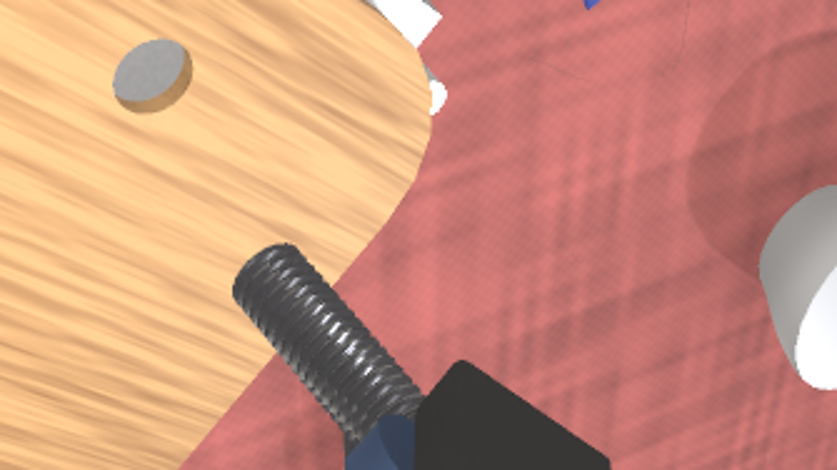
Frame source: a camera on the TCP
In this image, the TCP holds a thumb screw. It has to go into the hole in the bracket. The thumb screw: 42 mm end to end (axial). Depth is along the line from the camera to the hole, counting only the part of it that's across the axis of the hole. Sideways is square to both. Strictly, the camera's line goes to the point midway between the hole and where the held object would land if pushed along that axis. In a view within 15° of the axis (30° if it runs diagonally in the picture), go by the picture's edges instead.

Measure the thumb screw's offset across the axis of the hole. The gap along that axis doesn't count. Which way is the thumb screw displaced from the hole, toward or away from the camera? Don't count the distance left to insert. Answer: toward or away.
away

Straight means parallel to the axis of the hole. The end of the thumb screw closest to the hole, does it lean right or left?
It leans left.

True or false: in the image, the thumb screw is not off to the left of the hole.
False

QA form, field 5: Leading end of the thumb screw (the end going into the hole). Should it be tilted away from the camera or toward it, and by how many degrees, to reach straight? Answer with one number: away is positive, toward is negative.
11°
